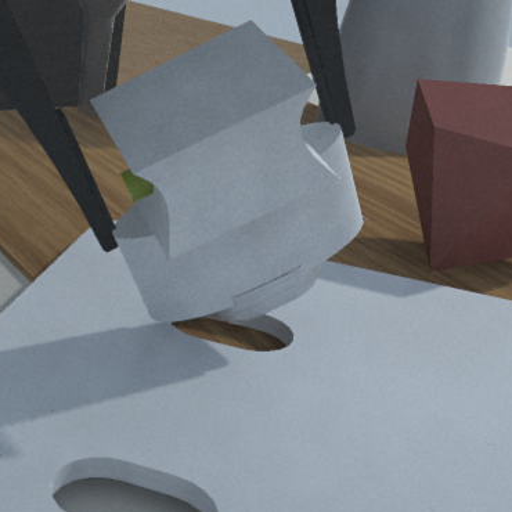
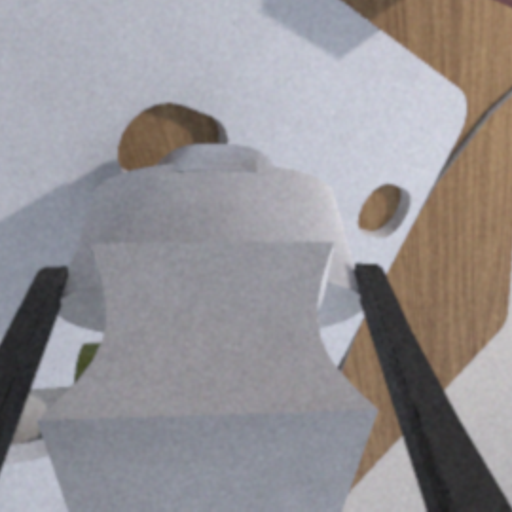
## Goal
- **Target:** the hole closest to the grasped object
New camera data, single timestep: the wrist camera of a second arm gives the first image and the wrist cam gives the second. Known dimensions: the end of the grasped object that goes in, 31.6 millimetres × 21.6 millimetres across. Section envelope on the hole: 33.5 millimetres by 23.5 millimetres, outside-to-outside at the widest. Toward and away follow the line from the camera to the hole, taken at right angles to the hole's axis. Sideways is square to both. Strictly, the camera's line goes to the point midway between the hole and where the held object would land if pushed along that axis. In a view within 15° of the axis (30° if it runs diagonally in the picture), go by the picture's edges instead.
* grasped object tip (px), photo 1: (260, 285)
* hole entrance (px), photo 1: (230, 325)
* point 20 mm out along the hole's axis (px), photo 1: (243, 256)
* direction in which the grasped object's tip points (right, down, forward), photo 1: [0.40, 0.66, 0.63]
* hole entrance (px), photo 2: (176, 148)
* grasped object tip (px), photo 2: (215, 176)
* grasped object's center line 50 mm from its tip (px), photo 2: (211, 397)
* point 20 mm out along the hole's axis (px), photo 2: (211, 186)
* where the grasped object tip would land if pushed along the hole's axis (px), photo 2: (193, 153)
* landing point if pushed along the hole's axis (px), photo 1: (251, 329)
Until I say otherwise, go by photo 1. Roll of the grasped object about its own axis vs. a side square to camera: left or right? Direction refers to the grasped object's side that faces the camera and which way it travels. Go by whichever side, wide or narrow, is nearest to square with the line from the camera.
right
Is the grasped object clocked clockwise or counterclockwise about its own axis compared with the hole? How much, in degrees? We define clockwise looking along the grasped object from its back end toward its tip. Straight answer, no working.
counterclockwise, 33°
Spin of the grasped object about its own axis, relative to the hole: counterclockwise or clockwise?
counterclockwise
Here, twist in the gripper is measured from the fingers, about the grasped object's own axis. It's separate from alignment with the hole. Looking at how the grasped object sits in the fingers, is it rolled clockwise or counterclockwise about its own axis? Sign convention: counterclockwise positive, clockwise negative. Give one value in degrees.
0
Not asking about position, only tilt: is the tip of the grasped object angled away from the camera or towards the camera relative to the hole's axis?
away
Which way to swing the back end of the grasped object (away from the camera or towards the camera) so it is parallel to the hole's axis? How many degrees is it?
away, 22°
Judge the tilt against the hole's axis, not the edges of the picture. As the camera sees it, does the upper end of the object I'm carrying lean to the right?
No
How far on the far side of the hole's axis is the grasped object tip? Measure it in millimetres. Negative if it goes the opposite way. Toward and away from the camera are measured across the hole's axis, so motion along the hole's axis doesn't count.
-0.5
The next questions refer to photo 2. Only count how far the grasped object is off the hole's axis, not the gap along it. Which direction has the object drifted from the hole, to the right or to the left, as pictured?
It has drifted to the right.
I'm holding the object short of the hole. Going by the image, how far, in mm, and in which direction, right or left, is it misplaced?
2.5 mm, right
